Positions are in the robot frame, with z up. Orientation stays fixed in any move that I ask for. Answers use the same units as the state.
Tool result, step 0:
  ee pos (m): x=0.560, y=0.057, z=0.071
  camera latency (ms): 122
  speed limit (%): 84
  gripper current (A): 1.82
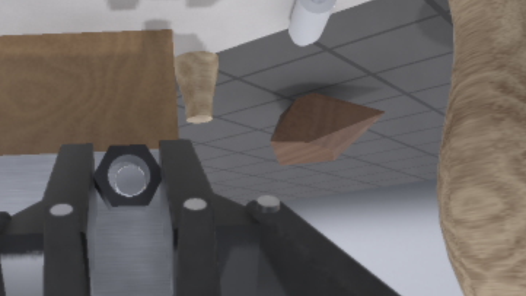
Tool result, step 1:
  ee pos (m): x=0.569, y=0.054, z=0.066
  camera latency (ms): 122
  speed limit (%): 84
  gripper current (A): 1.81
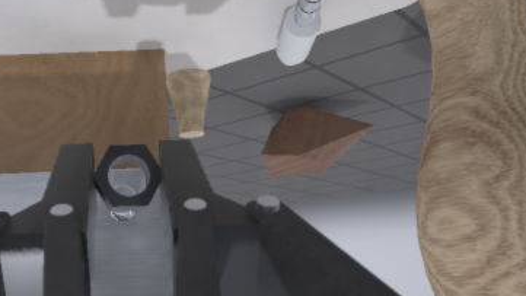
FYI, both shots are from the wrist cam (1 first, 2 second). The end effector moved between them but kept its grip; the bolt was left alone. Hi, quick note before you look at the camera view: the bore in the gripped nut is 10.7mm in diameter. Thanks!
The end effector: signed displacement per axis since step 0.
x=0.009, y=-0.003, z=-0.005
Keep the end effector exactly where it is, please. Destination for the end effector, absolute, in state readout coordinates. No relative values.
x=0.569, y=0.054, z=0.066
